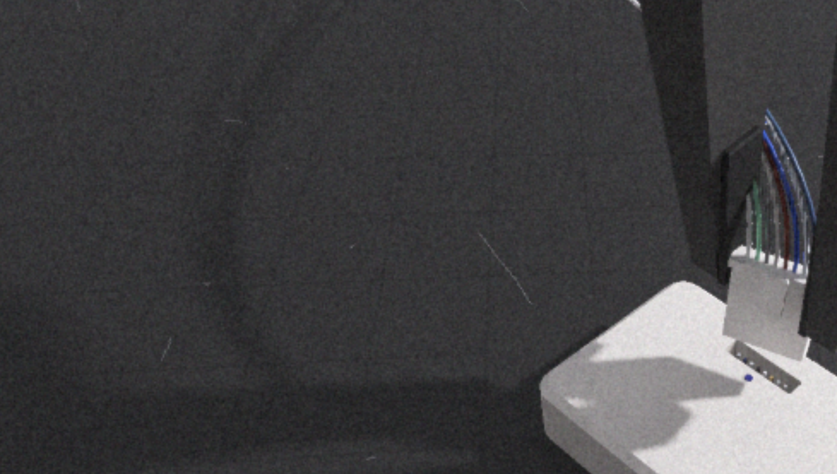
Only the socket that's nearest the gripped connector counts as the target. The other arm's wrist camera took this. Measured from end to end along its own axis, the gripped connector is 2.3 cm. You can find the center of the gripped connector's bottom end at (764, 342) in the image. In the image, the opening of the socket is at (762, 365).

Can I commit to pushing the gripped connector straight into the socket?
Not yet. Roll the gripped connector 18.5 degrees clockwise, as seen from its tail end. Shift the gripped connector 1 mm right and 2 mm to the far side. Then push it straight in.
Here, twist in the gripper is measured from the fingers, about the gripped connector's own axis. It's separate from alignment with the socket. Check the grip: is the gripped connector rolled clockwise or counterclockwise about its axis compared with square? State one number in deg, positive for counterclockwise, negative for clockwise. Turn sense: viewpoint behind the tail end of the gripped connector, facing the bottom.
18.5
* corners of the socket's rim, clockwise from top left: (723, 349), (737, 338), (802, 382), (789, 394)
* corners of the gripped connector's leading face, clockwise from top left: (728, 322), (807, 350), (801, 363), (721, 335)
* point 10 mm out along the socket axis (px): (769, 337)
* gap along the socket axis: 10 mm
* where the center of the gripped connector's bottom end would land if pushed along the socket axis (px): (758, 371)
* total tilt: 0.1 degrees
